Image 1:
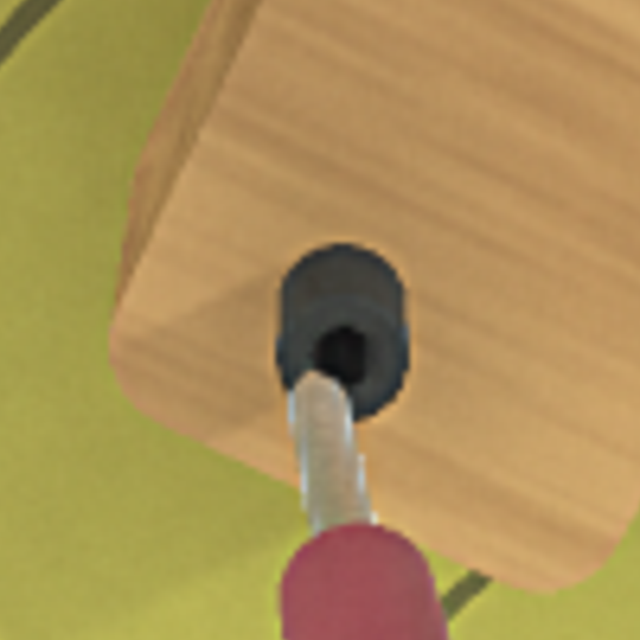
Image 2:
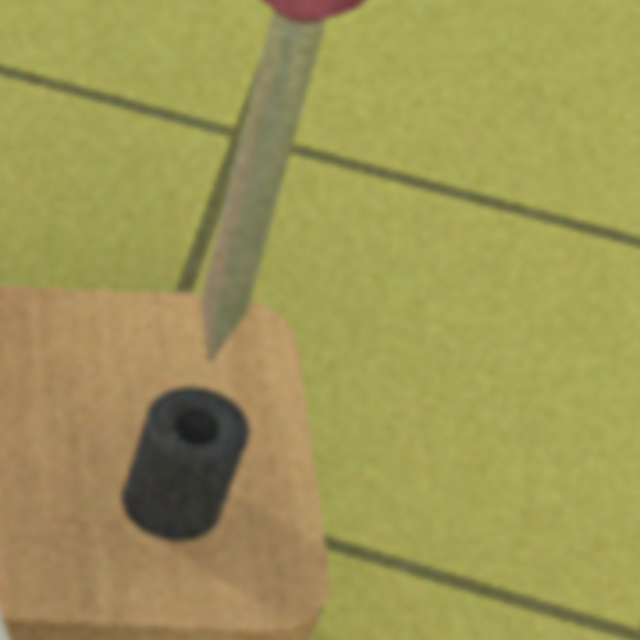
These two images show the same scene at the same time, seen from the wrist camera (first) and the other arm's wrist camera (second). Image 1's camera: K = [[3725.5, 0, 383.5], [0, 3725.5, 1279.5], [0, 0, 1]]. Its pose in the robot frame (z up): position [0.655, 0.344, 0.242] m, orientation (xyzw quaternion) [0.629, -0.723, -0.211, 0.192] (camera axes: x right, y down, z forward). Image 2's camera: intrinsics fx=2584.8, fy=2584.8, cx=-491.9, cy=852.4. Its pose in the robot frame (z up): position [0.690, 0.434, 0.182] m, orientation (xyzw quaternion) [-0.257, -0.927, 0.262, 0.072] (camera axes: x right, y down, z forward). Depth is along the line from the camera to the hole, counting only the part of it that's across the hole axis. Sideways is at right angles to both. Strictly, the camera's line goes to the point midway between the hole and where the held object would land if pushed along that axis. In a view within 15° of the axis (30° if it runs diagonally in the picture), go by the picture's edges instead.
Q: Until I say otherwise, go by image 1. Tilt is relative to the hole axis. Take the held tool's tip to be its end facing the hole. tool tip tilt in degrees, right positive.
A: -4
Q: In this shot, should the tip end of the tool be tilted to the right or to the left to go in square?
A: It should be tilted to the right.
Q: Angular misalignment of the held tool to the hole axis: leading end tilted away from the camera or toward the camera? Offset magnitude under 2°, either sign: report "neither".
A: neither
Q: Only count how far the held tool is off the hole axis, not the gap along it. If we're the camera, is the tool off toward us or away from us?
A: toward us
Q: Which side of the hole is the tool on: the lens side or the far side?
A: the lens side
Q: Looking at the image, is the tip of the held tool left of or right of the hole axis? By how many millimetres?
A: 1.7 mm left
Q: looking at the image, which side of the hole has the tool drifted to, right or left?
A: left
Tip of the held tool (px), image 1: x=311, y=374
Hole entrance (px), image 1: x=342, y=361
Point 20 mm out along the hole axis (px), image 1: x=344, y=493
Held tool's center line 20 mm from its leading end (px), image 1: x=339, y=514
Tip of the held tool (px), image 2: x=210, y=358
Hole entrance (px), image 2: x=198, y=421
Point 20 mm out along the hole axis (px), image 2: x=268, y=218
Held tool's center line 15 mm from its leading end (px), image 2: x=255, y=184
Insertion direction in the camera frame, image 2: [0.00, 0.52, 0.85]
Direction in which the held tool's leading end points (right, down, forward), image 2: [0.03, 0.58, 0.81]
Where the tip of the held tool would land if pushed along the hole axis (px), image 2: x=179, y=449
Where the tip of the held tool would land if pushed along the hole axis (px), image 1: x=311, y=315
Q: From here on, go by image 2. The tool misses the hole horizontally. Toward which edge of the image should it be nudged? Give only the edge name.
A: right
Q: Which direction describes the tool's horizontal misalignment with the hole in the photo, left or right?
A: Left
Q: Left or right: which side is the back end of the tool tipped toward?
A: Left
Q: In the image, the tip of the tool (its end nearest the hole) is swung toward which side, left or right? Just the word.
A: right
